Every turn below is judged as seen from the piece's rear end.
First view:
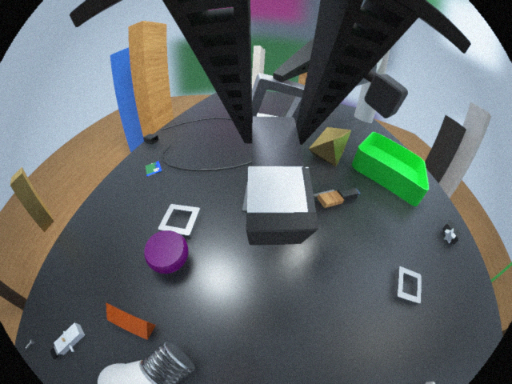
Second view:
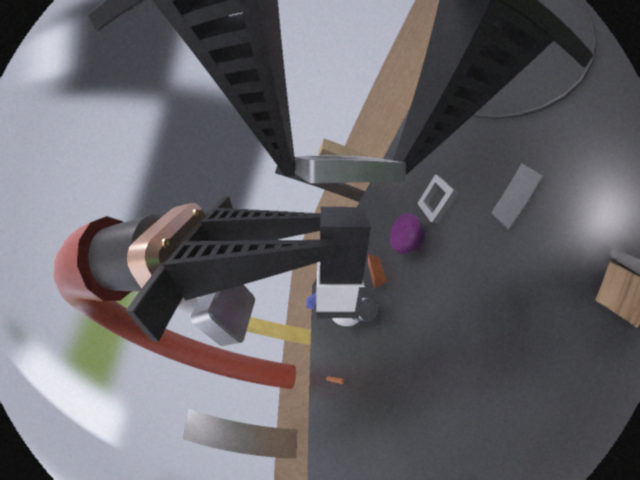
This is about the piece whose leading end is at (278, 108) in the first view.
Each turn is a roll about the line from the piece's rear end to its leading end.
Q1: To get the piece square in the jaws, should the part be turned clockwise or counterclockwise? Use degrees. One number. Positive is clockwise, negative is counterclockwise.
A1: 17
